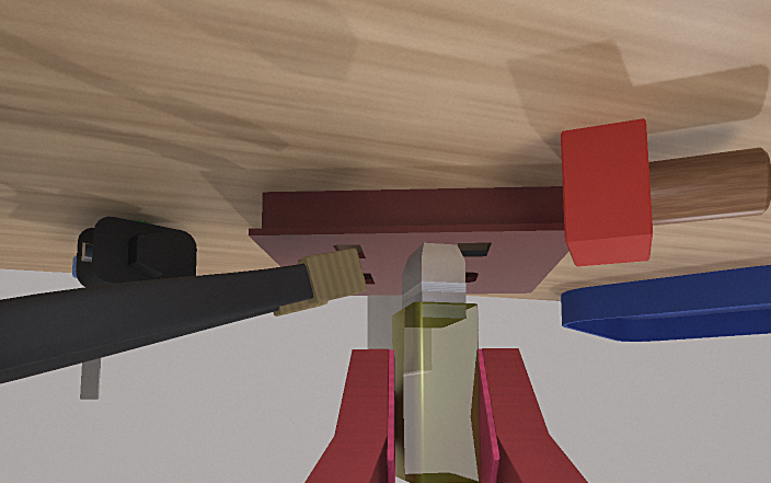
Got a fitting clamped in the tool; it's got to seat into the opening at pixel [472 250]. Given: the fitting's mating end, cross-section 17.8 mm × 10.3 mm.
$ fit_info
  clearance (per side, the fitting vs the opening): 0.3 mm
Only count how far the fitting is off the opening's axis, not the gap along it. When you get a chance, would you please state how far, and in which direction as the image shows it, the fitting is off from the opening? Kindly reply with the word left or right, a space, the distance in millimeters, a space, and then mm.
left 11.5 mm

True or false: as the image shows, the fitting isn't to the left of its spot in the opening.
False

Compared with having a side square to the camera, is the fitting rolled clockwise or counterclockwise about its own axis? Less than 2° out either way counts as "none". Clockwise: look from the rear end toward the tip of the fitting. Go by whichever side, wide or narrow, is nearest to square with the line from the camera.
clockwise

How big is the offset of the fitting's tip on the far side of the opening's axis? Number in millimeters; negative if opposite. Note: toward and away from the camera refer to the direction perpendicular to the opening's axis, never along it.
-58.6

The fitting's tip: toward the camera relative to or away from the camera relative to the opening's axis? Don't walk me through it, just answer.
toward

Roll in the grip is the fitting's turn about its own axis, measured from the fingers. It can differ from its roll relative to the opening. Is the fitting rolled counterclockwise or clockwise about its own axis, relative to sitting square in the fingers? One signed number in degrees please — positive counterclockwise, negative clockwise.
-14

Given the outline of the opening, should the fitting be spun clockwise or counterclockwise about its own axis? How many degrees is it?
counterclockwise, 17°
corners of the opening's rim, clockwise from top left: [457, 243], [491, 242], [486, 256], [455, 256]
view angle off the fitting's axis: 76°
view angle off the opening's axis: 76°
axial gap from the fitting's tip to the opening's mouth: 15.0 mm
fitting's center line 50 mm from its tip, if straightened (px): [434, 462]
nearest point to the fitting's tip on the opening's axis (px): [473, 294]
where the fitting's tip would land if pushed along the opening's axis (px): [430, 190]
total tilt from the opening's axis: 0°
